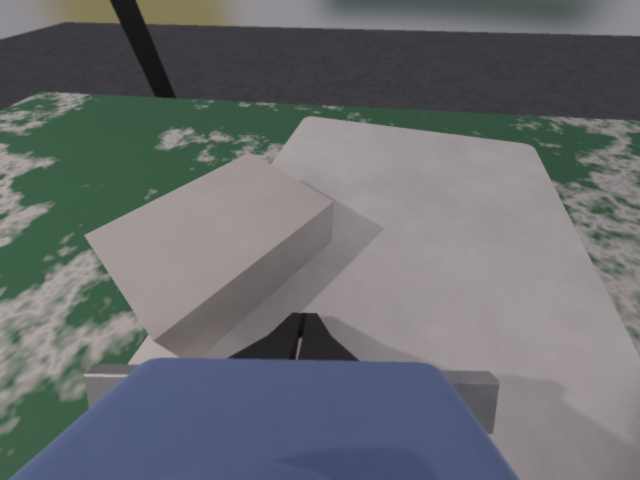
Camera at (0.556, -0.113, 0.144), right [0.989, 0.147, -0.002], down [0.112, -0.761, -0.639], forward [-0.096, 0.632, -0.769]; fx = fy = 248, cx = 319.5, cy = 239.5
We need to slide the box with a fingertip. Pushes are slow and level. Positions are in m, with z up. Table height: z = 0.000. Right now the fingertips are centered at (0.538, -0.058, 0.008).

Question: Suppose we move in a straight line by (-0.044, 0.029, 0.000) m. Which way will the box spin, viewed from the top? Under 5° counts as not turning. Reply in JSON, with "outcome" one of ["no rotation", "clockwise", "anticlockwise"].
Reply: {"outcome": "no rotation"}

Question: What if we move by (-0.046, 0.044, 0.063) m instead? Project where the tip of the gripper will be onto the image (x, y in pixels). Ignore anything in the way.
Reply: (225, 169)
